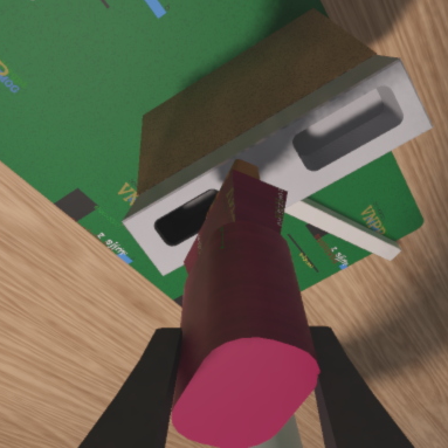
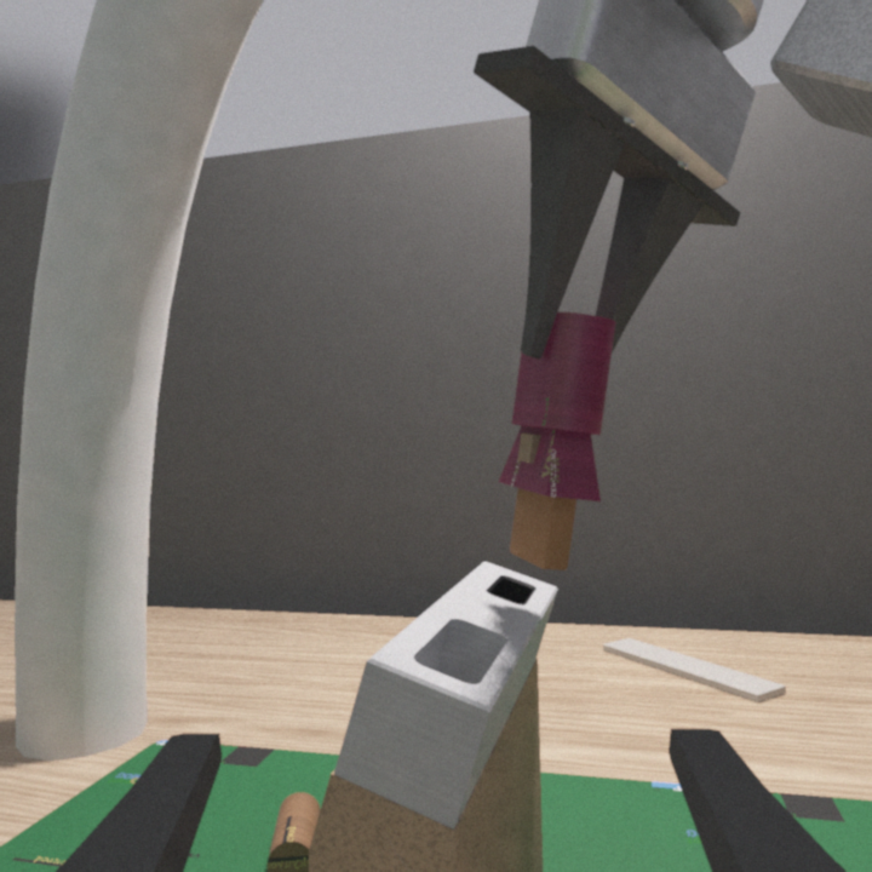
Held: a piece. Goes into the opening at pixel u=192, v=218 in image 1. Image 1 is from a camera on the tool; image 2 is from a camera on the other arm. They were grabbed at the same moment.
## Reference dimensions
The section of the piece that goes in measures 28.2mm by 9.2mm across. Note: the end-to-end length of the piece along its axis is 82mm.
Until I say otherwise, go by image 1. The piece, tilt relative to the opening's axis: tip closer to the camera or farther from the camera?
Closer

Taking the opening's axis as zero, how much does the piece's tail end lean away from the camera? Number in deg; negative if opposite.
9

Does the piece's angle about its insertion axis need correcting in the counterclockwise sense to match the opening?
No.

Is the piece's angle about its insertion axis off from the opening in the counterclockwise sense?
Yes.

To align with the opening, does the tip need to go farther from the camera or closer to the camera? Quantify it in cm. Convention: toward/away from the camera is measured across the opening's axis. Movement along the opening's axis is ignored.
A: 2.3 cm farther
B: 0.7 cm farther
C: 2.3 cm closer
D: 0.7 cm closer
A

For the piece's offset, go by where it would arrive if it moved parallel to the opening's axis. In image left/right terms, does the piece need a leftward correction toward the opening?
Yes

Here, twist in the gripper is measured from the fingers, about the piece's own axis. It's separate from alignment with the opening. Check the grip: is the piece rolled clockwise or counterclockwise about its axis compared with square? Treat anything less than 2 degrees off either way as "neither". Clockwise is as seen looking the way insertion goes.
Clockwise
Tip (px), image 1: (231, 191)
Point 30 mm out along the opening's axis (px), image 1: (182, 252)
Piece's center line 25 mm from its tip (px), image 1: (233, 230)
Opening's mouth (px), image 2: (512, 589)
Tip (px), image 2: (537, 561)
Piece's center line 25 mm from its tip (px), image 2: (546, 487)
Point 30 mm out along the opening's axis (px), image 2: (535, 513)
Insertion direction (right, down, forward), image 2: [-0.28, 0.96, 0.09]
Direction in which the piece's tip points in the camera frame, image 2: [-0.13, 0.99, 0.00]
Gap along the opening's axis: 1.9 cm
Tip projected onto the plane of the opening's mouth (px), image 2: (521, 613)
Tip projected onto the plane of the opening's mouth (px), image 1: (232, 174)

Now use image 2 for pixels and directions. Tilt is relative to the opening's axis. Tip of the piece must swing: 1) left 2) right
1

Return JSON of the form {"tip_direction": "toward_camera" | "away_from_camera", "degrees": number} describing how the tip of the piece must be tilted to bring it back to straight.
{"tip_direction": "away_from_camera", "degrees": 3}

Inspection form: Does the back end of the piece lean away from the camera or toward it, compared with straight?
The back end leans 3° away from the camera.
